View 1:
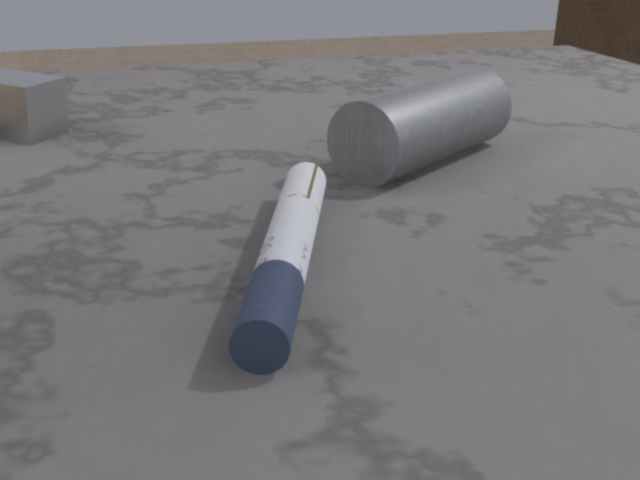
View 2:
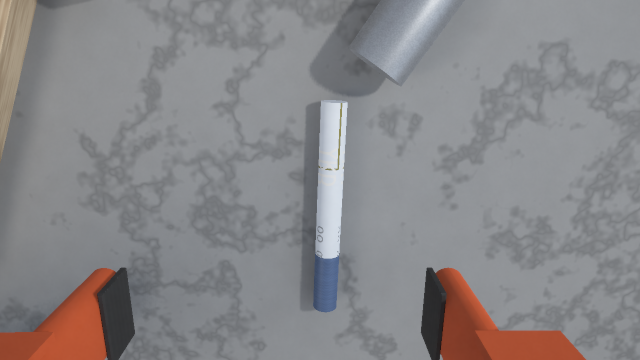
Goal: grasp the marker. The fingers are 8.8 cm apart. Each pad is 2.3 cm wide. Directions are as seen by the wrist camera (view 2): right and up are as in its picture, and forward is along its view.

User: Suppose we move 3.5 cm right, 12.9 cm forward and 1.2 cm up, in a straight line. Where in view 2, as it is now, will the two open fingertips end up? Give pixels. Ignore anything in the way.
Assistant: [283, 220] and [427, 221]

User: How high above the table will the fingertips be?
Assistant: 2.5 cm

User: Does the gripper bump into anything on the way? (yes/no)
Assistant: no

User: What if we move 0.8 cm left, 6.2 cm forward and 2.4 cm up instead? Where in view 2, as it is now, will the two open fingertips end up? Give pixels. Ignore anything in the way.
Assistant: [175, 208] and [371, 208]

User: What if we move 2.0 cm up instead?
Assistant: [131, 233] and [423, 234]

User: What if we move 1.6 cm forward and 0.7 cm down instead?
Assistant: [152, 306] and [411, 306]

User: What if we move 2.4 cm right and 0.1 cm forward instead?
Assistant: [213, 301] and [501, 300]
